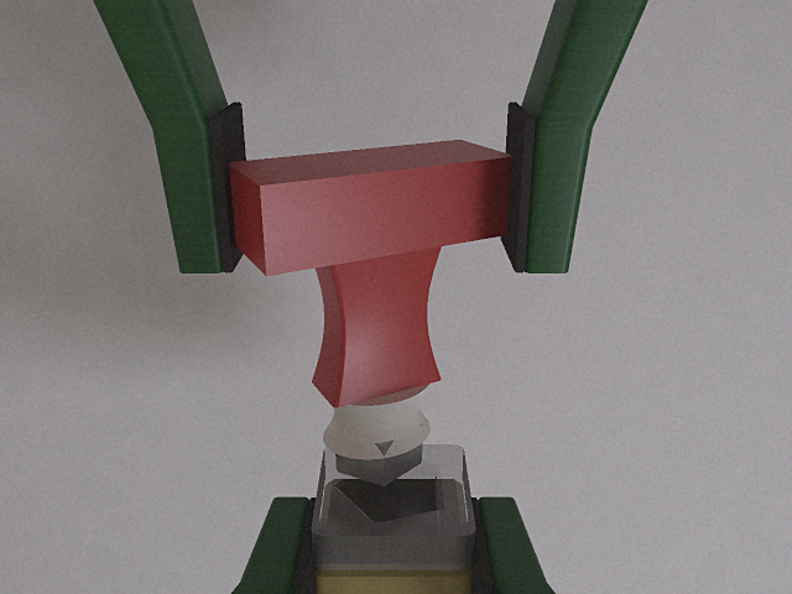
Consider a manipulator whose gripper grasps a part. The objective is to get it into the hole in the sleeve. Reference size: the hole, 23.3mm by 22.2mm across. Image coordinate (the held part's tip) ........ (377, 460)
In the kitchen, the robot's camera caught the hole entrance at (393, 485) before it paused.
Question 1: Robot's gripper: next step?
Twist the part 27.6° clockwise, as seen from its rear end. Shift the part 4 mm to the right and 7 mm toward the viewer. Then guide it straight in.
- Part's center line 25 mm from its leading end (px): (376, 365)
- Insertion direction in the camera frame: [0.00, 0.92, 0.38]
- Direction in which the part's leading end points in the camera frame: [0.00, 0.92, 0.38]
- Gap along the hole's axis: 2 mm
